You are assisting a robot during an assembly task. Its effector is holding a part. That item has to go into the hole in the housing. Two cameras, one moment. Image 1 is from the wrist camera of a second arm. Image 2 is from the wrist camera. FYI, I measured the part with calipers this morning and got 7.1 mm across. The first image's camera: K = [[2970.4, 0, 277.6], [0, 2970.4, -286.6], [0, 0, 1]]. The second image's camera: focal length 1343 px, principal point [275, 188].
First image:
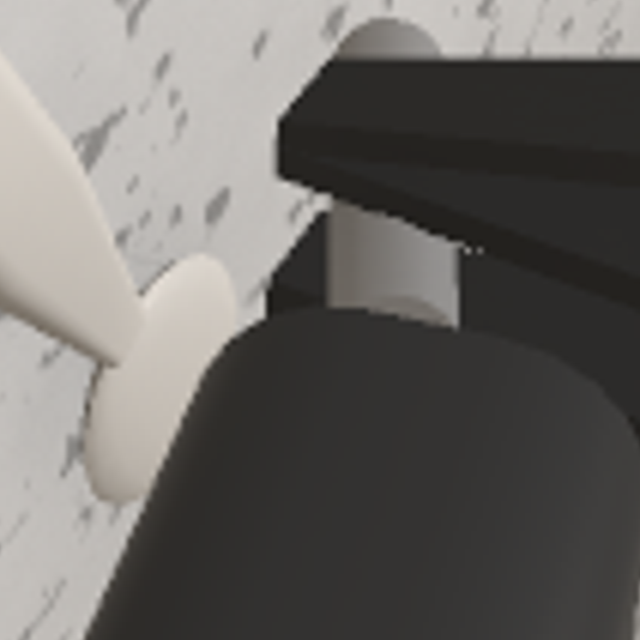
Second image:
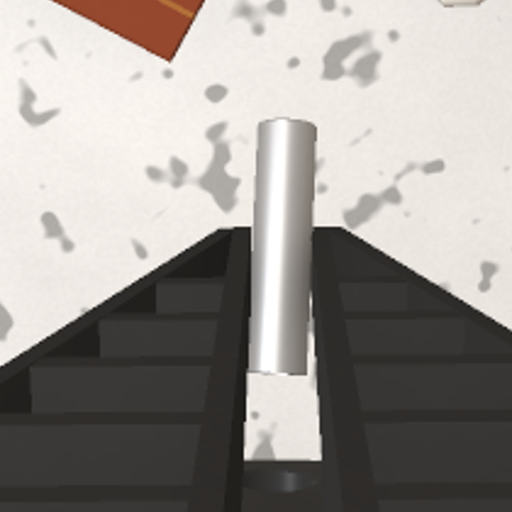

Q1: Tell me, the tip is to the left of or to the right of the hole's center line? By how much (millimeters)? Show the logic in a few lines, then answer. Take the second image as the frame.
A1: Tip at [276, 373], hole at [275, 479]
Gap along the axis ≈ 12.1 mm
Pushed straight in, it lands at [274, 474]
Its miss has a component of 0.6 px left
Scale that way ≈ 8.56 px/mm
Offset = 0.6 / 8.56 = 0.1 mm
So: 0.1 mm left
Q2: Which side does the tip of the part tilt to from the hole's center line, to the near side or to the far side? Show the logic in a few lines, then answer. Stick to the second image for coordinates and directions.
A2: If it were straight, the part would be seen about 78° from end-on
It's seen about 92° from end-on
Its tail end leans 92 - 78 = 14° to the far side, so its tip points to the near side
So: near side
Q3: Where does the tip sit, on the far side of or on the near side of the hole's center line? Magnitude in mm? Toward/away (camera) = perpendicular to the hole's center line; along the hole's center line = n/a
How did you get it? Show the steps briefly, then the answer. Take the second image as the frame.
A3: The second image: tip at [276, 373], hole at [275, 479]
The first image: tip at [395, 350], hole at [378, 501]
Let g be the gap along the axis, d the offset away from the second image's camera, and s the offset to the right in the second image
s ≈ -0.1 mm
In the second image it looks 12.1 mm out along the axis: 0.96 g + 0.28 d = 12.1
In the first image it looks -1.8 mm across the axis (right is positive): -0.98 d + 0.19 s = -1.8
Solving: g = 12.1 mm, d = 1.8 mm
So: 1.8 mm to the far side
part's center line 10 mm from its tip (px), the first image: [392, 244]
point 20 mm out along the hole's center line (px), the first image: [456, 273]
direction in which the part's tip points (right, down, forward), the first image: [-0.02, 0.41, -0.91]
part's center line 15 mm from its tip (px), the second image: [282, 246]
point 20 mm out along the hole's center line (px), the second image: [277, 308]
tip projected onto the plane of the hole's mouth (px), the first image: [343, 492]
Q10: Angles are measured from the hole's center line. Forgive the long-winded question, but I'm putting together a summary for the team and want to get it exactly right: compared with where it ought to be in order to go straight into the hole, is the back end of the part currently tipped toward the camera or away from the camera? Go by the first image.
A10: Away
